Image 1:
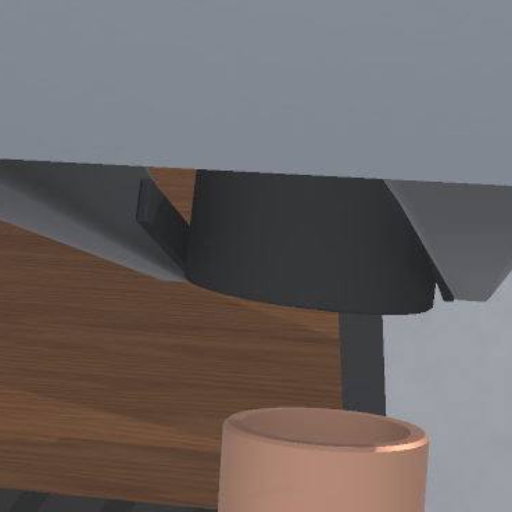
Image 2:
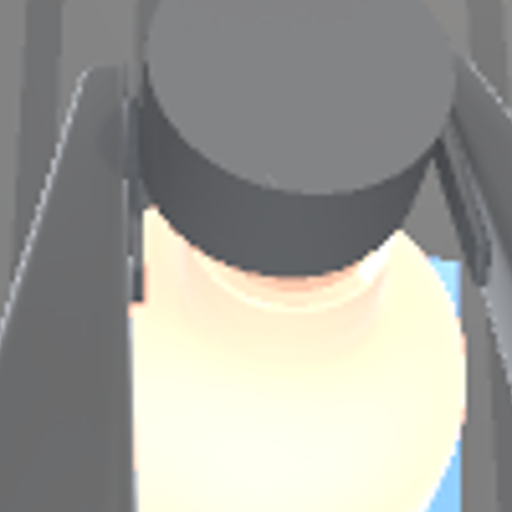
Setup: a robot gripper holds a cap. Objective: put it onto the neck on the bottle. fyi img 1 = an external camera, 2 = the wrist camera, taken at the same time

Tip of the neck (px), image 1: (326, 426)
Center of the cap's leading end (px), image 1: (308, 291)
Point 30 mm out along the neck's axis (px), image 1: (343, 169)
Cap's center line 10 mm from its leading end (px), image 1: (318, 205)
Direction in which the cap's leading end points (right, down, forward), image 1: [-0.12, 0.99, 0.08]
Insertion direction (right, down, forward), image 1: [-0.06, 1.00, 0.06]
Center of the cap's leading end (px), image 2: (278, 150)
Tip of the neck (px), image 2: (290, 210)
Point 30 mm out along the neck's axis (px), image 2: (317, 49)
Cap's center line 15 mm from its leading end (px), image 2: (299, 64)
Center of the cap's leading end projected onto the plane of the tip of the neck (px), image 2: (267, 227)
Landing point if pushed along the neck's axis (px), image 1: (299, 426)

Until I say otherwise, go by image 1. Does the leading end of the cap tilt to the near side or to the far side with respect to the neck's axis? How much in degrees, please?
Far side, 1 degree

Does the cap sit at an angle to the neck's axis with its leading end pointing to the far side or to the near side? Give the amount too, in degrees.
Far side, 1 degree

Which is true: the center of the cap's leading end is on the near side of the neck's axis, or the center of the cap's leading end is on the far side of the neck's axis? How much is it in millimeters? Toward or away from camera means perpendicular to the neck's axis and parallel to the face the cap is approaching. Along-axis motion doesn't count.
Near side, 2 mm

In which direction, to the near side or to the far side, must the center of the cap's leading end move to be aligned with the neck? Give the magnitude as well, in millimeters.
Far side, 2 mm

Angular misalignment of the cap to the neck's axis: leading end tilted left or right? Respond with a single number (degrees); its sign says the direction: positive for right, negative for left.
-3

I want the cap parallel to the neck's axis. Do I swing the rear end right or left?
Left

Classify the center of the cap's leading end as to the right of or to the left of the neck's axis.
Left

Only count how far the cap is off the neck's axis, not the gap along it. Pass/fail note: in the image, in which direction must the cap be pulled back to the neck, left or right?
Right
